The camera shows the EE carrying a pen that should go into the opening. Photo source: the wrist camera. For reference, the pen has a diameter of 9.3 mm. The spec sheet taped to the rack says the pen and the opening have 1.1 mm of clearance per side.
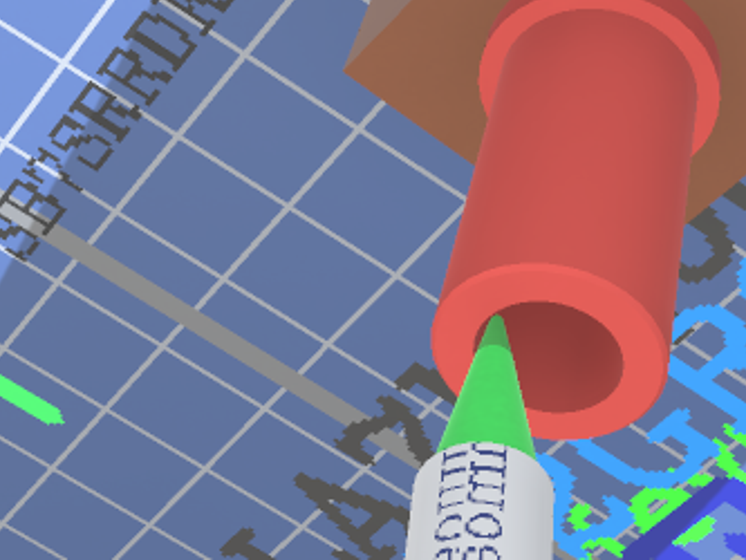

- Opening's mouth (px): (548, 358)
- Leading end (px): (496, 319)
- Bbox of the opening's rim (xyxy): [473, 301, 623, 412]
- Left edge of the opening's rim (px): (473, 341)
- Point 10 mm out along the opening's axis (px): (528, 461)
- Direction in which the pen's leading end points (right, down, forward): [0.04, -0.47, 0.88]
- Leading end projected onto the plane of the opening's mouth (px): (497, 317)
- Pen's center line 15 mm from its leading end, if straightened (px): (460, 478)
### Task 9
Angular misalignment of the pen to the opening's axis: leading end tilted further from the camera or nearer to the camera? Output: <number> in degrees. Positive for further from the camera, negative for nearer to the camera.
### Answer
4
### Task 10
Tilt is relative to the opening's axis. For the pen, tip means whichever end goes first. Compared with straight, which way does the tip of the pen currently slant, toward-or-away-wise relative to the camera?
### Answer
Away from the camera
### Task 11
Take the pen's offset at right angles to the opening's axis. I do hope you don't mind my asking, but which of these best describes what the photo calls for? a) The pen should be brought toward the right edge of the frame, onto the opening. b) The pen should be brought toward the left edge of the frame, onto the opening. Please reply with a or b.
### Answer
a
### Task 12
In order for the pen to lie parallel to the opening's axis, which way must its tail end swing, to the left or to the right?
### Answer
Left
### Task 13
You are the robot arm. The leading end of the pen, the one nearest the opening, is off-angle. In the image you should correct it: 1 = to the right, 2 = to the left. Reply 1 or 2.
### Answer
1
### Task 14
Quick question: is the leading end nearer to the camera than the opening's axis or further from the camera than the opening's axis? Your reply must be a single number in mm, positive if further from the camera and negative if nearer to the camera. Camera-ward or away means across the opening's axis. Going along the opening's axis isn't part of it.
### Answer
-2.9
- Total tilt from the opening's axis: 7°
